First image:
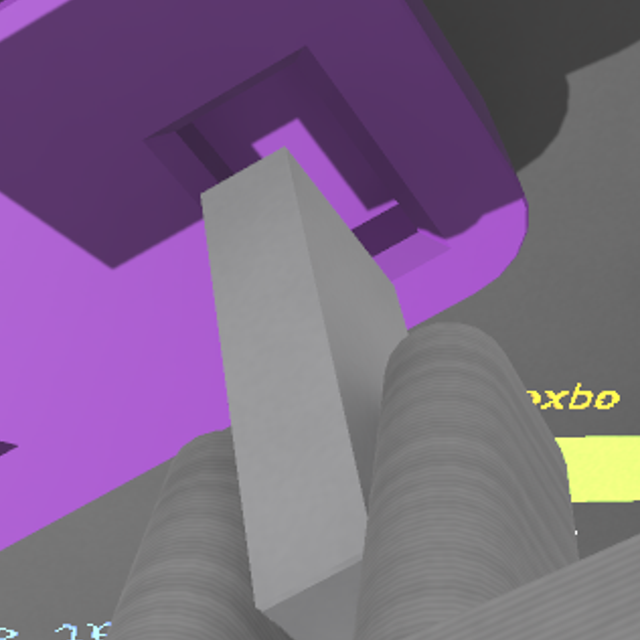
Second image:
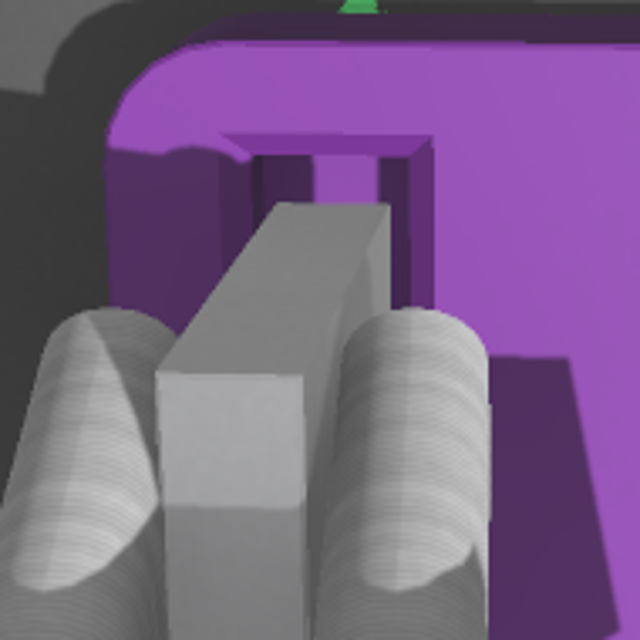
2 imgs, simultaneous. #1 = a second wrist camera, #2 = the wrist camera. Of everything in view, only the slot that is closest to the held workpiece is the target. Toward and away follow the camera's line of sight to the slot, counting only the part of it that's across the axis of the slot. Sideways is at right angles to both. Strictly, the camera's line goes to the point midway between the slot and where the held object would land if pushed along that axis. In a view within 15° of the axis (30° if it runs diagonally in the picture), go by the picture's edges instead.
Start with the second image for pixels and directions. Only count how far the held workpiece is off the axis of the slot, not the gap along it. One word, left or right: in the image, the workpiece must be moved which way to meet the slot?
left
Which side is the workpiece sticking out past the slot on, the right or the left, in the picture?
right
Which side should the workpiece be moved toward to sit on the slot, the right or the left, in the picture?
left
